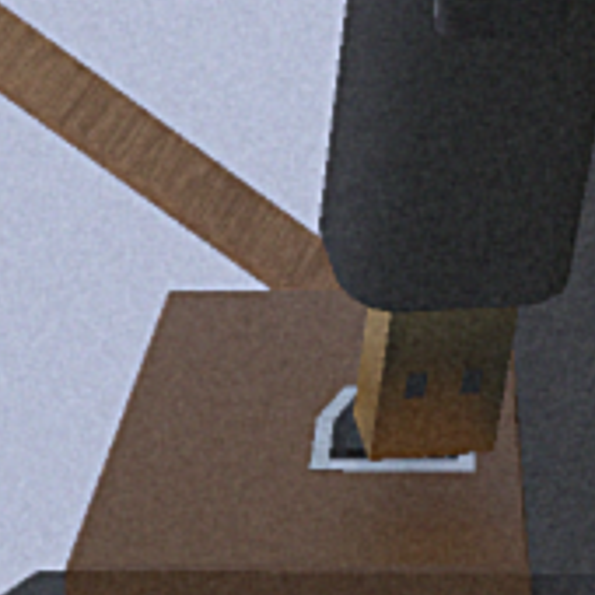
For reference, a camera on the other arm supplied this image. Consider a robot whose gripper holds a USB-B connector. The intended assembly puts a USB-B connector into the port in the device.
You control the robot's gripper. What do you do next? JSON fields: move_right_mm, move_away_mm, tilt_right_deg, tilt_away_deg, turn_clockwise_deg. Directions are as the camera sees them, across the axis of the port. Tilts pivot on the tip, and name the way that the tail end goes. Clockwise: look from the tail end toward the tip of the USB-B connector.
{"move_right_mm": -1.4, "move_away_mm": 4.3, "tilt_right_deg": -8, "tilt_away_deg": 8, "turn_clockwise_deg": 17}
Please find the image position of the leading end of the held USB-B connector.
(416, 419)
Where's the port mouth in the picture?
(395, 427)
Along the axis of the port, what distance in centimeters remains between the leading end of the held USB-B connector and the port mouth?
0.3 cm
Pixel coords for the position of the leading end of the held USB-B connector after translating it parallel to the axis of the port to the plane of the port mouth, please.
(417, 464)
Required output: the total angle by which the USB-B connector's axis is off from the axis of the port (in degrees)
11.1°
